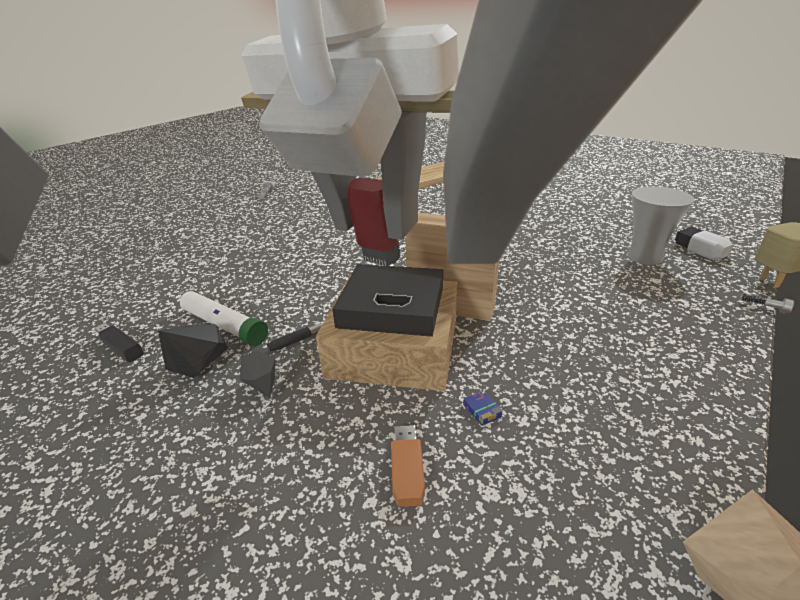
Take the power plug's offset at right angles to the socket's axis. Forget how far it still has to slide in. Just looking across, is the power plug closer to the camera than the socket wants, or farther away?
closer
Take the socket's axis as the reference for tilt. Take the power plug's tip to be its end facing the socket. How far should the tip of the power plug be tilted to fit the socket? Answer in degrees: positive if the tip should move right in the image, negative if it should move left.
-4°
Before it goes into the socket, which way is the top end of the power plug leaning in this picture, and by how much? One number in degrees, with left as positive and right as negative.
4°
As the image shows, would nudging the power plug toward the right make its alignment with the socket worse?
No
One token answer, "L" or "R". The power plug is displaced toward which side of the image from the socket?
L
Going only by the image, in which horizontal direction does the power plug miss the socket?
Leftward
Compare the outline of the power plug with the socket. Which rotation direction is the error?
Clockwise
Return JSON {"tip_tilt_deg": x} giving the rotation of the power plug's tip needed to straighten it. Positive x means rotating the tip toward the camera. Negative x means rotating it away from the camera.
{"tip_tilt_deg": 9}
